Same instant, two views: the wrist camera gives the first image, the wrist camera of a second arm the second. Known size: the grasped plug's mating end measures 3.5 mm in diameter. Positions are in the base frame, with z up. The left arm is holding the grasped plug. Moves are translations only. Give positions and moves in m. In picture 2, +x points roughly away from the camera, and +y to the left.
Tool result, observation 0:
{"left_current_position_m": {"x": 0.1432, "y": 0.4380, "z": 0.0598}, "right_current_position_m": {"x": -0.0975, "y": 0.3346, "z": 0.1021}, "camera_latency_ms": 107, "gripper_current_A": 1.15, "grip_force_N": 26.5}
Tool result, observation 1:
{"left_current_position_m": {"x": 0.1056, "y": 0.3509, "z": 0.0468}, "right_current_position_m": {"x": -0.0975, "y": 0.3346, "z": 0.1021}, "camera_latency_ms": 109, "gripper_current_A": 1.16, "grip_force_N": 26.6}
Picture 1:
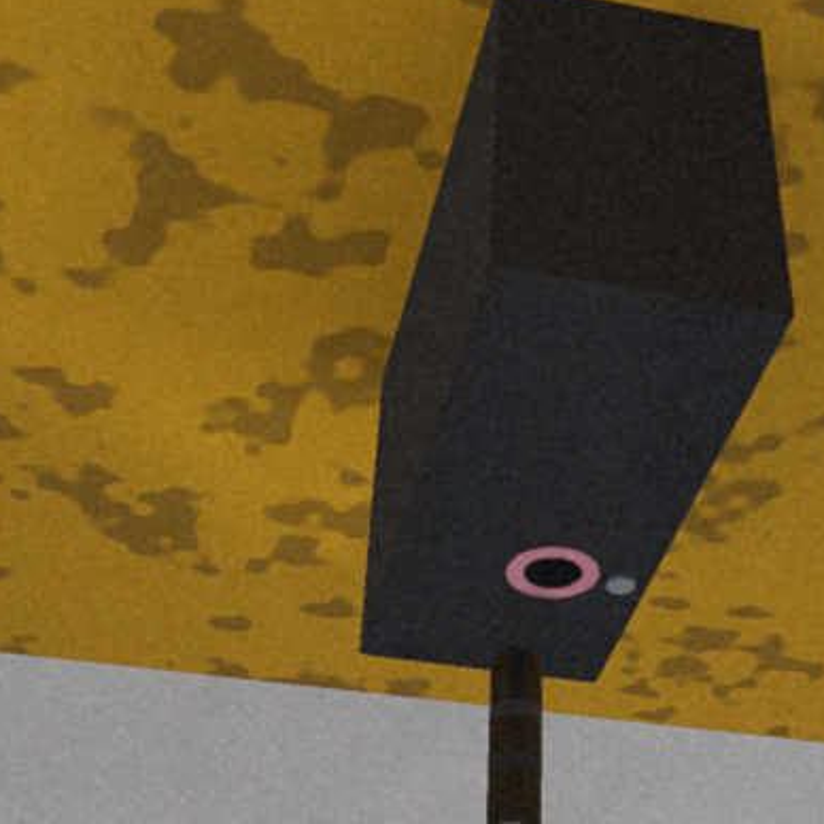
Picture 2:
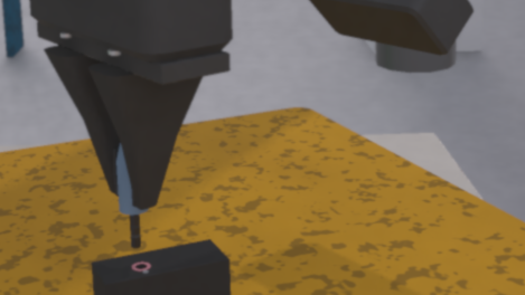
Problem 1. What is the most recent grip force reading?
26.6 N
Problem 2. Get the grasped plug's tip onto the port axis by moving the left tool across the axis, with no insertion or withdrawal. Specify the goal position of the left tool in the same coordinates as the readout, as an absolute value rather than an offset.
{"x": 0.1037, "y": 0.3494, "z": 0.0468}
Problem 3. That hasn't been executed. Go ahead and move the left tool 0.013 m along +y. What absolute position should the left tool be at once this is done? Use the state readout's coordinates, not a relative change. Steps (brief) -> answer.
Now at {"x": 0.1056, "y": 0.3509, "z": 0.0468}
Move by {"x": 0.0000, "y": 0.0130, "z": 0.0000}
x: 0.1056 + 0.0000 = 0.1056
y: 0.3509 + 0.0130 = 0.3639
z: 0.0468 + 0.0000 = 0.0468
Answer: {"x": 0.1056, "y": 0.3639, "z": 0.0468}
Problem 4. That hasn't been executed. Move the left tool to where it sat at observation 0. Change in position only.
{"x": 0.0376, "y": 0.0871, "z": 0.0130}
